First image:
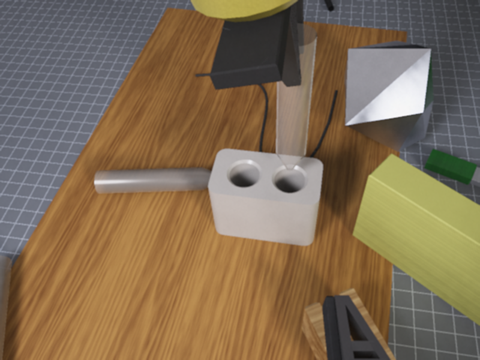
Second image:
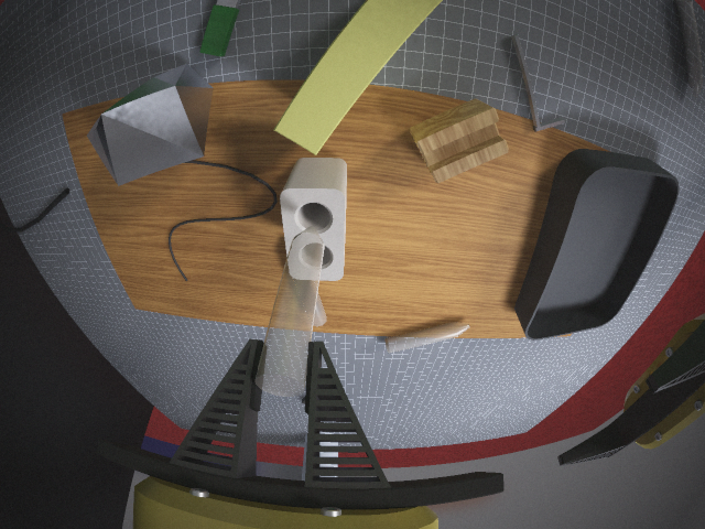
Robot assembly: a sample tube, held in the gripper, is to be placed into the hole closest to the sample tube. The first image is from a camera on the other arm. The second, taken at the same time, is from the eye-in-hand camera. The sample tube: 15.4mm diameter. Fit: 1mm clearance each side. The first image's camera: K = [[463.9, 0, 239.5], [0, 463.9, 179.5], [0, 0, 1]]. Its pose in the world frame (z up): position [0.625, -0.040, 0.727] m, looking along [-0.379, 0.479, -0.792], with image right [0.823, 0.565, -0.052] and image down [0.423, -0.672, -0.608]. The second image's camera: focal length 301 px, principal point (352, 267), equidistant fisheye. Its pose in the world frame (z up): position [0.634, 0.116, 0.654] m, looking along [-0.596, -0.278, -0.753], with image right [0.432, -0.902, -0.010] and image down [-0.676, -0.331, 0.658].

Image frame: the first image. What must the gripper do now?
It's lined up and straight, so slide it straight in.
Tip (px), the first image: (289, 167)
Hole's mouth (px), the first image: (289, 178)
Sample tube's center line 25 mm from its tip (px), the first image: (291, 135)
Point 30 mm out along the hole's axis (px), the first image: (291, 142)
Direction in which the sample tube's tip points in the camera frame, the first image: [0.05, 0.62, 0.79]
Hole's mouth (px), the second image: (313, 218)
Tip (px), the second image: (311, 229)
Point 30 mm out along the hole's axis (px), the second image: (306, 254)
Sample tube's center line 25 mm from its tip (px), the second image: (304, 261)
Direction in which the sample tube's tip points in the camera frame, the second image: [0.02, -0.66, 0.75]
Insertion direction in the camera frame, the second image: [0.01, -0.66, 0.75]
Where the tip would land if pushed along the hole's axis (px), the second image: (313, 218)
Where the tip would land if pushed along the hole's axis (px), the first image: (289, 178)
